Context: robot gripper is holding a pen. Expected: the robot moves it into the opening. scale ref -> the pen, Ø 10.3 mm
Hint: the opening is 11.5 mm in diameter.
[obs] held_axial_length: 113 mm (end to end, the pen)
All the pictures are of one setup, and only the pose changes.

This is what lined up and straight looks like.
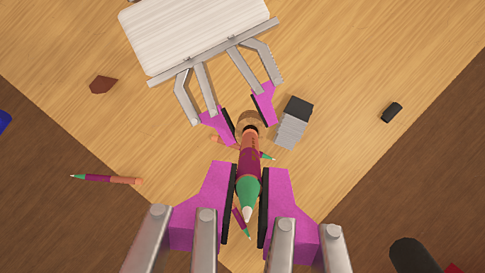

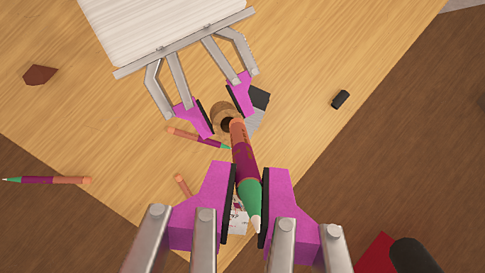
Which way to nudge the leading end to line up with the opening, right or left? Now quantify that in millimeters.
4.2 mm left
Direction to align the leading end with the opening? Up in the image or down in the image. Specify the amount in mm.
1.8 mm down
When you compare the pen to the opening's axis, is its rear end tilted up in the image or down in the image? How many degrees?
3° down
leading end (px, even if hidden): (236, 124)
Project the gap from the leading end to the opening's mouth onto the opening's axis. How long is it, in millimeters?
Can't tell exactly from nearly end-on: probably 0 to 13 mm. A side view would help.

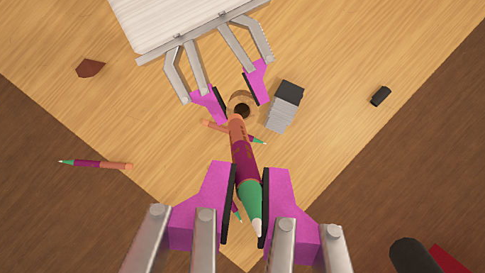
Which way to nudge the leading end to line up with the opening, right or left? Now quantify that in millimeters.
4.4 mm right
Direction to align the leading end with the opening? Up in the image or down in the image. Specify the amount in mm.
4.2 mm up
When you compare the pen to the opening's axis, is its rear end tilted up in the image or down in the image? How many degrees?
6° down
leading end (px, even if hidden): (235, 120)
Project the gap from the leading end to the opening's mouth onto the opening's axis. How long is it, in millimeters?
Can't tell exactly from nearly end-on: probably 0 to 16 mm. A side view would help.

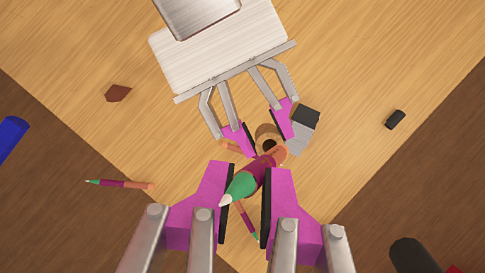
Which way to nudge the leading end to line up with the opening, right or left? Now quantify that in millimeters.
5.7 mm left
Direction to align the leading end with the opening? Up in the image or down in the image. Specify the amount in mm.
4.3 mm down
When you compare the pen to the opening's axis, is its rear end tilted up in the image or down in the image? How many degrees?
7° up
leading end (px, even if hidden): (281, 151)
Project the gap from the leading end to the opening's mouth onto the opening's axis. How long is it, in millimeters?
Can't tell exactly from nearly end-on: probably 10 to 34 mm. A side view would help.
